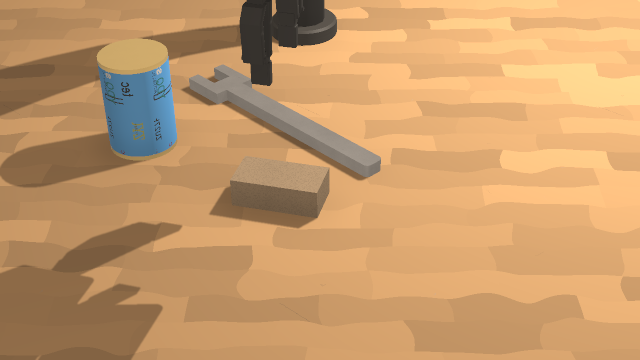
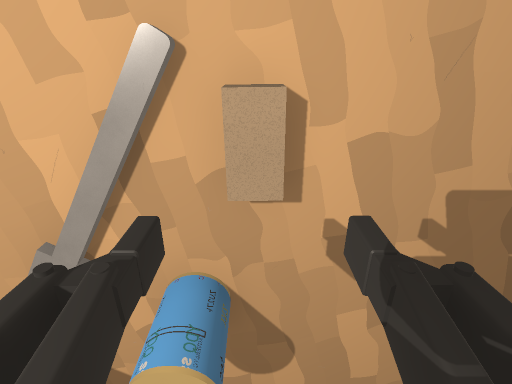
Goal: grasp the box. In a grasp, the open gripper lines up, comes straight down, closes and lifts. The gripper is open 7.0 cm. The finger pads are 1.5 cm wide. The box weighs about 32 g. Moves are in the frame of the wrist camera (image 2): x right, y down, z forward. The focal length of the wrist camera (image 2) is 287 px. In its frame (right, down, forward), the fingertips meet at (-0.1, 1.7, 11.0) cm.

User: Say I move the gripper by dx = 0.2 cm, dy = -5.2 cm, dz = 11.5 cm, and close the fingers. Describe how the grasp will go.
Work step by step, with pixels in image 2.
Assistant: Open fingertips: (213, 147) and (302, 147)
Their height above the table: 2.8 cm
Way in: clear.
The fingers overlap it by 0.3 cm from their tips.
Width at the pads: 4.6 cm
Once gripped, the pads press on it head-on.
Weight: about 32 g
Center of mass: (254, 143), 0.0 cm horizontally from the middle of where it's gripped
The pads can hold that.
Answer: It's held firmly, and lifts cleanly.

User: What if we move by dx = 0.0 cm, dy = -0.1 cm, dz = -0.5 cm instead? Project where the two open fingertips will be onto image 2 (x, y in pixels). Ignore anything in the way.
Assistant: (158, 236) and (350, 236)

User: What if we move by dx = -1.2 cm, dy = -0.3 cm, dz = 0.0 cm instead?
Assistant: (132, 227) and (315, 227)
